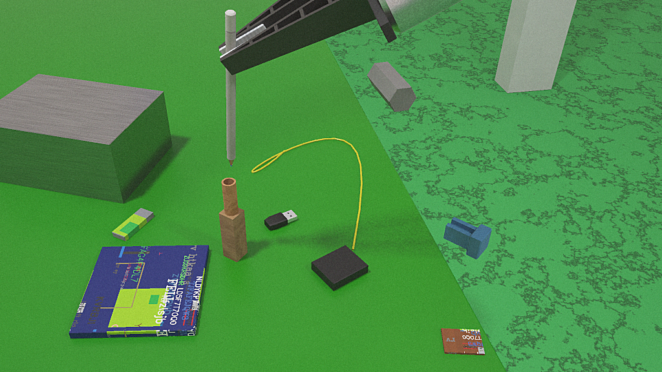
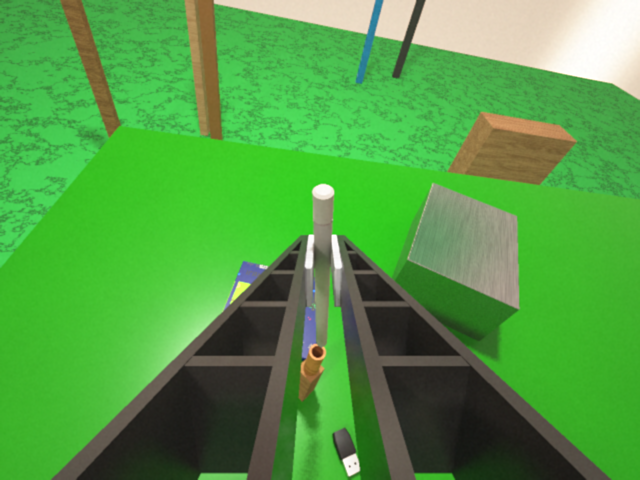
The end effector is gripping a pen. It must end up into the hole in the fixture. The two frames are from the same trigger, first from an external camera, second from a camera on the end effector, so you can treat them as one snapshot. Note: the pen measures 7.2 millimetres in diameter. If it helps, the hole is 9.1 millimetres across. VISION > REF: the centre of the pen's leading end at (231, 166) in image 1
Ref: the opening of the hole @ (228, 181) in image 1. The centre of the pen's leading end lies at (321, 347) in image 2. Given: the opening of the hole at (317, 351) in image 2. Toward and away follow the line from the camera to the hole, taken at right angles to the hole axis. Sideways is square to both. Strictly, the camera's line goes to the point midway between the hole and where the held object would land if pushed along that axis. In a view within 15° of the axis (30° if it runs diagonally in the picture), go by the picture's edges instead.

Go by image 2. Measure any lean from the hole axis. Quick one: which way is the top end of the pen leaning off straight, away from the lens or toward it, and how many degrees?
Toward the lens, 7°
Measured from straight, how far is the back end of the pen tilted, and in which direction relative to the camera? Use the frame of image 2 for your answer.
7°, toward the camera
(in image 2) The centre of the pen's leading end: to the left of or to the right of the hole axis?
right
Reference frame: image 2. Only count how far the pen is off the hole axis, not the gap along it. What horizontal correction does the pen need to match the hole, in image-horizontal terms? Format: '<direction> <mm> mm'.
left 1 mm
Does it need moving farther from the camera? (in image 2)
Yes.
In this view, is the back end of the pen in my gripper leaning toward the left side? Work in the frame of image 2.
Yes
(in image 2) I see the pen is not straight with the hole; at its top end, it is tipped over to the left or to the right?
It is tipped to the left.
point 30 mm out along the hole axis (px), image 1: (225, 152)
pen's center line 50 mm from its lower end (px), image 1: (231, 120)
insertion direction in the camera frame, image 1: [-0.03, 0.80, 0.60]
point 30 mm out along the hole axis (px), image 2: (325, 333)
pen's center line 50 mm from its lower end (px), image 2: (321, 315)
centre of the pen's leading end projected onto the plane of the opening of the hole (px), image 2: (317, 356)
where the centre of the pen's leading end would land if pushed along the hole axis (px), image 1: (232, 181)
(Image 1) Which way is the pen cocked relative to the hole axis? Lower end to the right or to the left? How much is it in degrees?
left, 3°
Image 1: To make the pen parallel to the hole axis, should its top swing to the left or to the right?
left
